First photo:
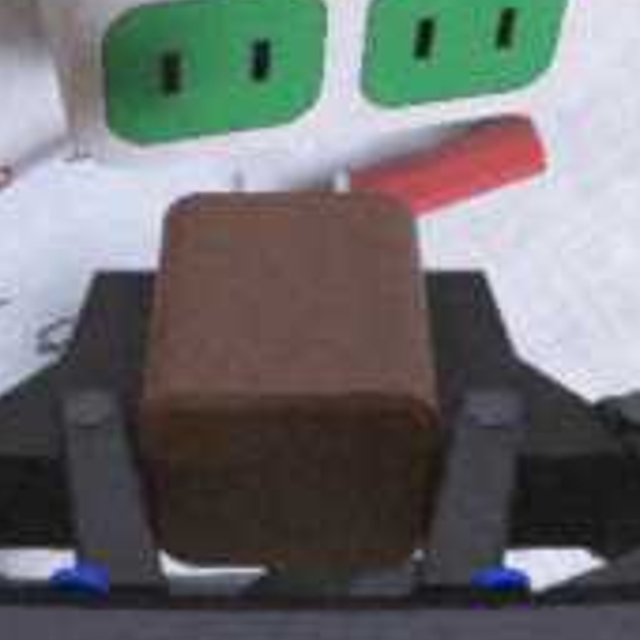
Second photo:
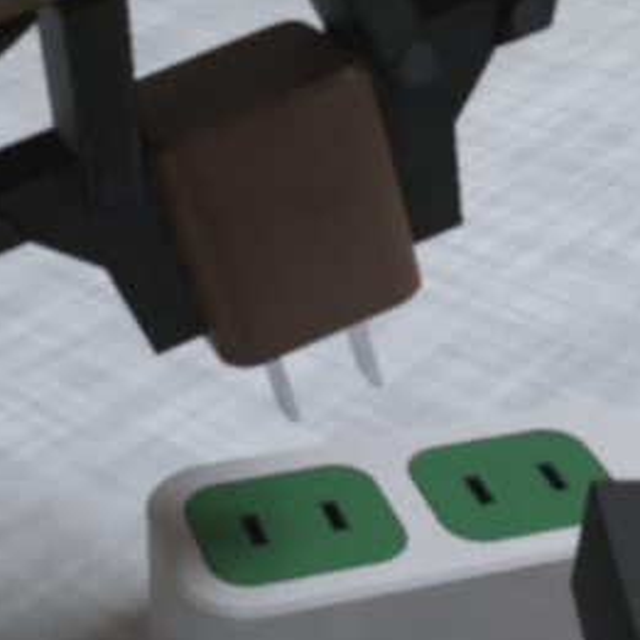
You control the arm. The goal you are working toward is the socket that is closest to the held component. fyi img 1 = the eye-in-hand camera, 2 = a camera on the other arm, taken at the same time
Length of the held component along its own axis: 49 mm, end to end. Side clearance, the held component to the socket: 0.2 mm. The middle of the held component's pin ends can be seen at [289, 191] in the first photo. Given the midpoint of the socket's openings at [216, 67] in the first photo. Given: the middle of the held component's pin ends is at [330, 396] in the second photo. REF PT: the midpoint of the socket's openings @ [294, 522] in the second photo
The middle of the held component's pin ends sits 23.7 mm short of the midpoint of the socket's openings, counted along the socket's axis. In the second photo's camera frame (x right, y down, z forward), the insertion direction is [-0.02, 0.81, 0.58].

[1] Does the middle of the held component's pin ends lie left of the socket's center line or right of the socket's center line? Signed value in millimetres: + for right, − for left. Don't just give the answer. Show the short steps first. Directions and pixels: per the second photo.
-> Tip at [330, 396], socket at [294, 522]
Gap along the axis ≈ 23.7 mm
Pushed straight in, it lands at [322, 526]
Its miss has a component of 28.7 px right
Scale that way ≈ 6.61 px/mm
Offset = 28.7 / 6.61 = 4.3 mm
So: 4.3
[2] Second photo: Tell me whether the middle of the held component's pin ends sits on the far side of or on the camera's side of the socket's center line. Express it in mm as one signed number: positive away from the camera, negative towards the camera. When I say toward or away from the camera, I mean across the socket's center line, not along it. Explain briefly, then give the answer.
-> The second photo: tip at [330, 396], socket at [294, 522]
The first photo: tip at [289, 191], socket at [216, 67]
Let g be the gap along the axis, d the offset away from the second photo's camera, and s the offset to the right in the second photo
s ≈ 4.3 mm
In the second photo it looks 18.1 mm out along the axis: 0.78 g + 0.63 d - 0.01 s = 18.1
In the first photo it looks 17.9 mm out along the axis: 0.66 g - 0.6 d + 0.46 s = 17.9
Solving: g = 23.7 mm, d = -0.5 mm
So: -0.5
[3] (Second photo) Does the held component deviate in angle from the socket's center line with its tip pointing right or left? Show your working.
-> Tip at [330, 396]
30 mm back along its center line: [272, 209]
If it were straight, that would be at [341, 203]
The difference has a component of 68.5 px left
At about 7.7 px/mm, that's 68.5 / 7.7 = 8.9 mm
Its rear end leans asin(8.9 / 30) = 17° that way, so its tip points right
So: Right
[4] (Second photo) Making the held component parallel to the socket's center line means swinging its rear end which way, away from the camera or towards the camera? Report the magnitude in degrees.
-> 0 degrees
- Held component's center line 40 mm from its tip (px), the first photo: [289, 429]
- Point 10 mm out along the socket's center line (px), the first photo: [233, 114]
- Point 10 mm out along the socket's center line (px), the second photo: [296, 469]
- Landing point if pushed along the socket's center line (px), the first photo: [243, 75]
